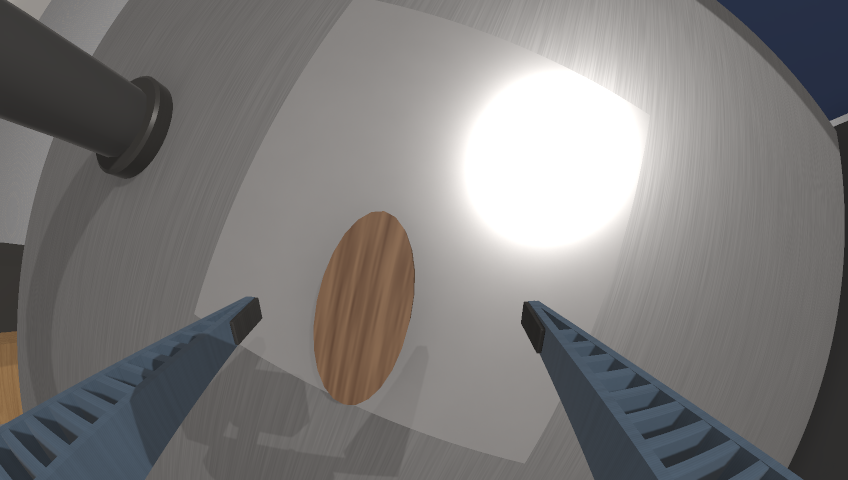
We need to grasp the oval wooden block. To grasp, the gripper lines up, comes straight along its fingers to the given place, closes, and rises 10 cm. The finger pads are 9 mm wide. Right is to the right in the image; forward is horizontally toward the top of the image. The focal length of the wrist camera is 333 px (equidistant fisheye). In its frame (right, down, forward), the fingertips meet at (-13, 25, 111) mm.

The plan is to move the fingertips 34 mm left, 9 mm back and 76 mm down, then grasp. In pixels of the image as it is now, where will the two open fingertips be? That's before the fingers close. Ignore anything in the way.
(270, 306) and (425, 312)

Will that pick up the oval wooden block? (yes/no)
yes

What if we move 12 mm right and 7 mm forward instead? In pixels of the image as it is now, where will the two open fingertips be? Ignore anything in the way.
(290, 290) and (554, 290)

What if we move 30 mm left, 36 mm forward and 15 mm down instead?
(221, 218) and (435, 215)

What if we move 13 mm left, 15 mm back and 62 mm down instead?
(293, 321) and (464, 325)

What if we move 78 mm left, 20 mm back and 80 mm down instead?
(217, 317) and (349, 327)

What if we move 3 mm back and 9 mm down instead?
(271, 312) and (514, 316)

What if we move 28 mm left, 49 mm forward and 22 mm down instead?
(234, 193) and (437, 188)

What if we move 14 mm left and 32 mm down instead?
(267, 299) and (470, 303)
